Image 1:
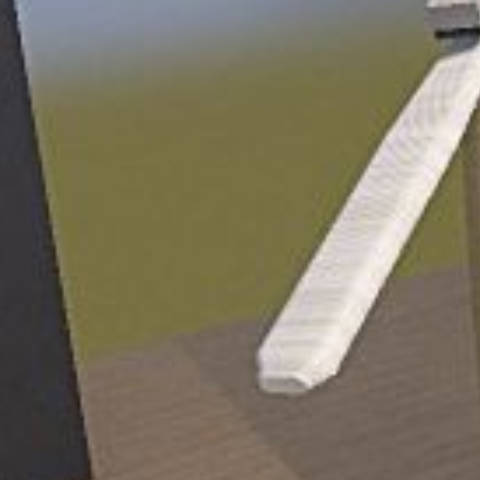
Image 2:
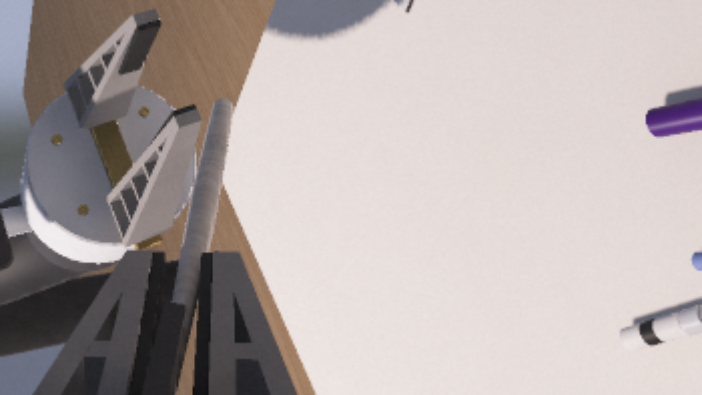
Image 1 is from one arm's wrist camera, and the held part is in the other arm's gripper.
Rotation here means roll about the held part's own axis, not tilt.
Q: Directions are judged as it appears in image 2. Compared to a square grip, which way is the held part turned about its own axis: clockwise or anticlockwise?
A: Clockwise
